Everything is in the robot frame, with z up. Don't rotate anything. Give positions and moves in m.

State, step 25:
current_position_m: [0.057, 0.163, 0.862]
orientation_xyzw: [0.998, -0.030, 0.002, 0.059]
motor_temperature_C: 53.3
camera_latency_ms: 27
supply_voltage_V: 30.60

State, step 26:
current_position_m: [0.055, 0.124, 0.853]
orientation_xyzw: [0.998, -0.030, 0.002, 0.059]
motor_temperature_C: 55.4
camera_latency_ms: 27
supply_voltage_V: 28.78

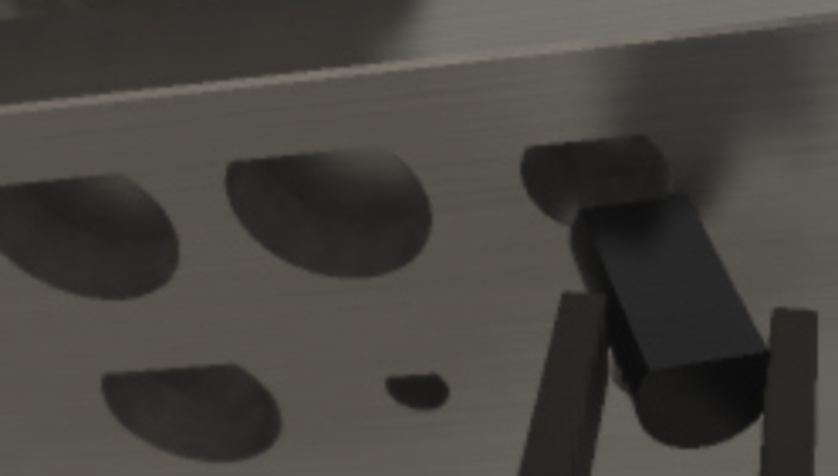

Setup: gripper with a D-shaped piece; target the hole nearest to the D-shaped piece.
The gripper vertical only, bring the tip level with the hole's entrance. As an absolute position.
[0.055, 0.124, 0.850]
